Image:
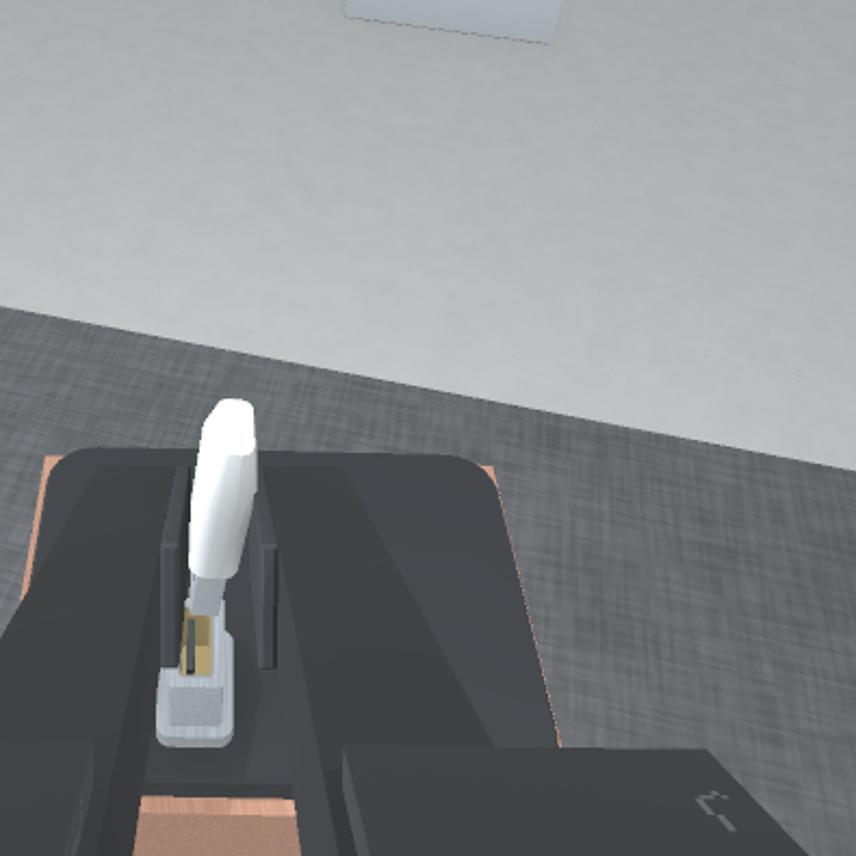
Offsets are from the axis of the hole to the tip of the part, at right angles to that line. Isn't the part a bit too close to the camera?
No

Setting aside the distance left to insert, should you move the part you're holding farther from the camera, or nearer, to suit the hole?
Nearer

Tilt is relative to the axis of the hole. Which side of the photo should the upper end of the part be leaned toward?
The left.

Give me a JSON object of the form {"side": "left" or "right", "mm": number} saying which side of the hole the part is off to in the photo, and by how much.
{"side": "right", "mm": 1}

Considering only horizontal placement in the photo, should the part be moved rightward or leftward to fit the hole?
It should be moved leftward.

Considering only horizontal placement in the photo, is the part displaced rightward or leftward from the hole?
It's displaced rightward.
